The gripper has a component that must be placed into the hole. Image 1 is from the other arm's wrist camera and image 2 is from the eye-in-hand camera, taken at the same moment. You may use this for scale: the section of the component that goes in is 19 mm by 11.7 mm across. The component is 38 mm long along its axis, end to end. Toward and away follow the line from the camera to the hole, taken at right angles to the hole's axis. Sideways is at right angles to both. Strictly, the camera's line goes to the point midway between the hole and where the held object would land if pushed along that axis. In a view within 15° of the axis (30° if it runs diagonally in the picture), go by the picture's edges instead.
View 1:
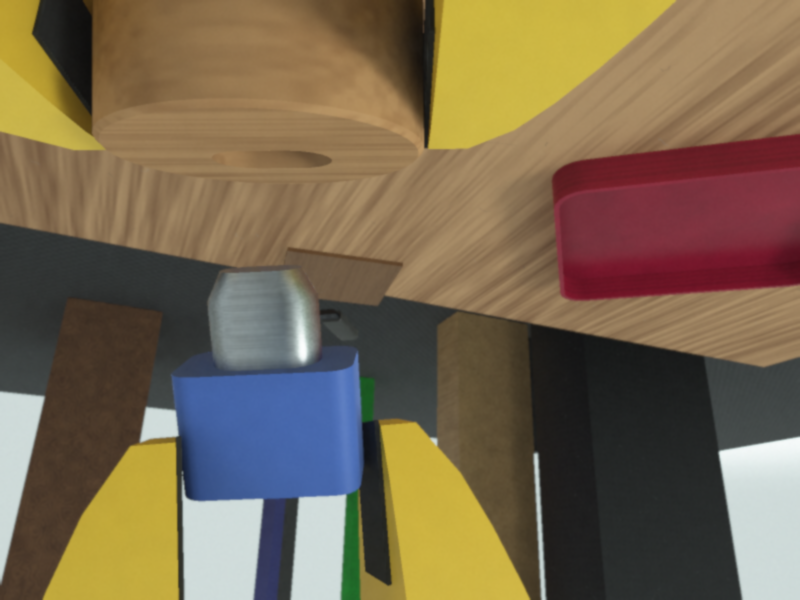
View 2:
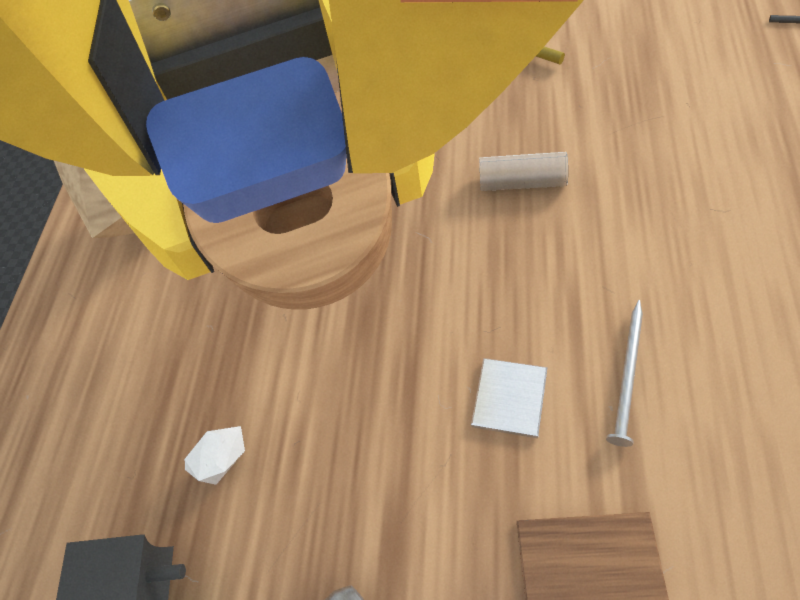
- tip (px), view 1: (261, 268)
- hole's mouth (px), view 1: (272, 160)
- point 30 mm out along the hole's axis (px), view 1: (272, 333)
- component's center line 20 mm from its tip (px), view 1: (270, 380)
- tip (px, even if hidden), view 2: (270, 178)
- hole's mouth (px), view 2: (292, 203)
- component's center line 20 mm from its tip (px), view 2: (260, 156)
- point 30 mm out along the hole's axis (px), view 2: (268, 155)
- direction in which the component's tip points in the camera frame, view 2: [-0.10, 0.03, 0.99]
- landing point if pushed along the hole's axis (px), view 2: (285, 206)
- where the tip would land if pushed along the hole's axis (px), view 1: (261, 160)
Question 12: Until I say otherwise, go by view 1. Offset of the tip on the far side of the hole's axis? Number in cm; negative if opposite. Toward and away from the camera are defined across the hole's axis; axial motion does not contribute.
0.04
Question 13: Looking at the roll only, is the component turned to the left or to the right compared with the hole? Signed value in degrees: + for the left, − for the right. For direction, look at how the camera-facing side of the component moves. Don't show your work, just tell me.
0
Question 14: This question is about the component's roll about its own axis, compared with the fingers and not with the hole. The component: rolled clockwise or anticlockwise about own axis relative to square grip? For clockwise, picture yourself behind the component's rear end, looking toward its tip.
anticlockwise
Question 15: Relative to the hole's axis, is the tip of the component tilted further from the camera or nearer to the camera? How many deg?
10° nearer
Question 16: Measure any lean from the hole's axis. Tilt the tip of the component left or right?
Right
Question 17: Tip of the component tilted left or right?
Left
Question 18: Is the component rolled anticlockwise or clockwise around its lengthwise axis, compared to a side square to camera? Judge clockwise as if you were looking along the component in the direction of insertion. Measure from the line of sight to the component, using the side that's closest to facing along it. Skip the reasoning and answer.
anticlockwise
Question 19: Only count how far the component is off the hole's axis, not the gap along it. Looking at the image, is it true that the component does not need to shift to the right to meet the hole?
No
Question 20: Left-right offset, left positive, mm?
1.9 mm
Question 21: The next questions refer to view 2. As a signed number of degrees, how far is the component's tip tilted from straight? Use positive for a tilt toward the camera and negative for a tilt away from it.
-11°
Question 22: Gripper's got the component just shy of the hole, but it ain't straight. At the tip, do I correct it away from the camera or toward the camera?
Toward
